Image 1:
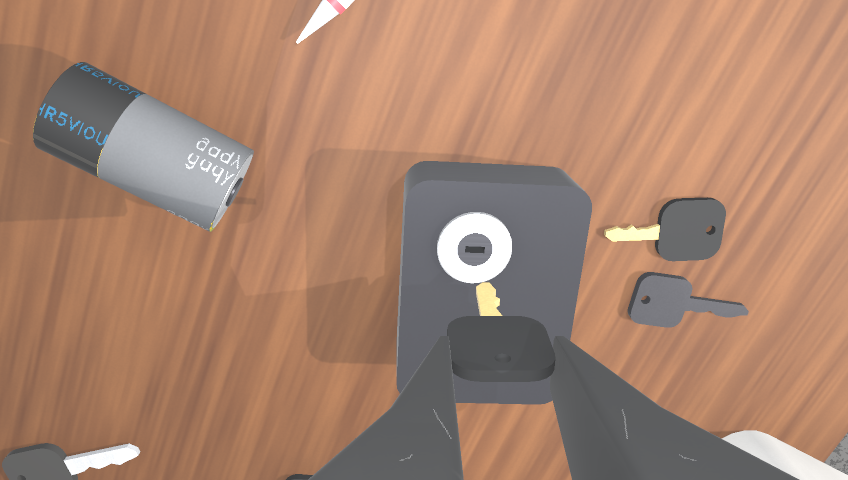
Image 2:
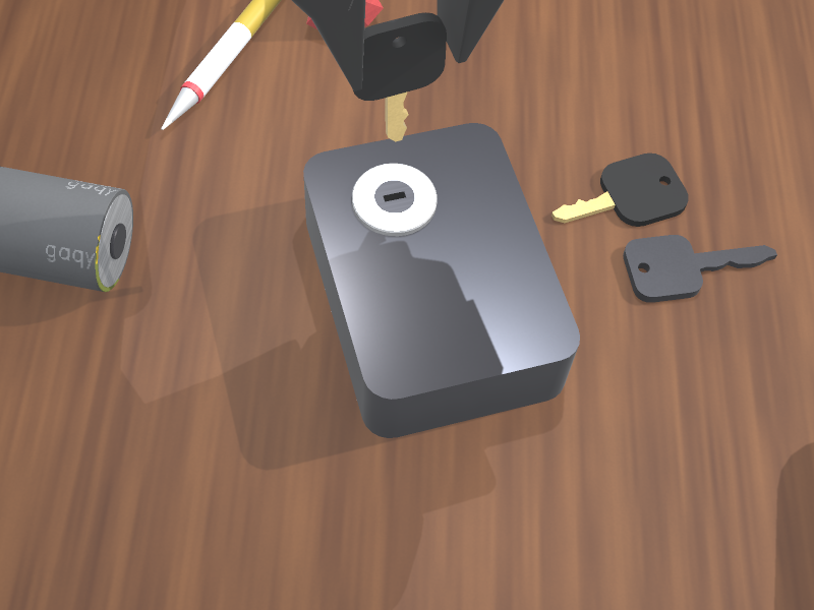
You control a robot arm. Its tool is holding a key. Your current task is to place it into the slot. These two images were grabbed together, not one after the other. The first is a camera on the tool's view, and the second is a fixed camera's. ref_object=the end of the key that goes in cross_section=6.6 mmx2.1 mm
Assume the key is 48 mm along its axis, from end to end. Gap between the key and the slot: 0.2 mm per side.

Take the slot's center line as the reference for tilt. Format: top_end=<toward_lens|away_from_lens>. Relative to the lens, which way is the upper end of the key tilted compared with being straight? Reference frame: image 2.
top_end=toward_lens
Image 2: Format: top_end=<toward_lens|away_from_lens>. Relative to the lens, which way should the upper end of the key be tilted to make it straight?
top_end=away_from_lens
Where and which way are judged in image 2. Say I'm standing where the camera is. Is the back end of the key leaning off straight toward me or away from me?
Toward
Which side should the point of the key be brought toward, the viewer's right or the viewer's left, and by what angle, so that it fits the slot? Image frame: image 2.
The viewer's left, 2.1°
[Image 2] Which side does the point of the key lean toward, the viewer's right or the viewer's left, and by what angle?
The viewer's right, 2.1°
